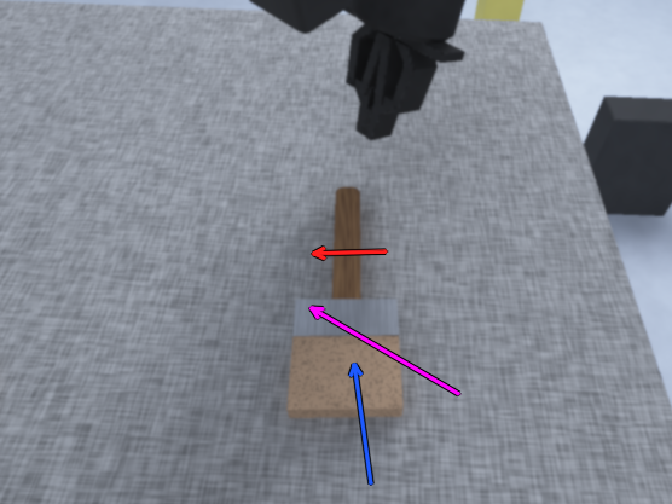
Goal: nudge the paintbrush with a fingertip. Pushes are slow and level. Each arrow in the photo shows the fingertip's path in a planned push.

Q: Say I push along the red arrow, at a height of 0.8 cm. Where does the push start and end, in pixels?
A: From (385, 251) to (314, 253)

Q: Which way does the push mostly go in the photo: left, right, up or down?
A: left

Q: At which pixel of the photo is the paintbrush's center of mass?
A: (346, 313)

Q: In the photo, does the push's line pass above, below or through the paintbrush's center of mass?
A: Above it

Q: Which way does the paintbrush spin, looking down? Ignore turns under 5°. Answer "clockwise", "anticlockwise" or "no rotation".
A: anticlockwise
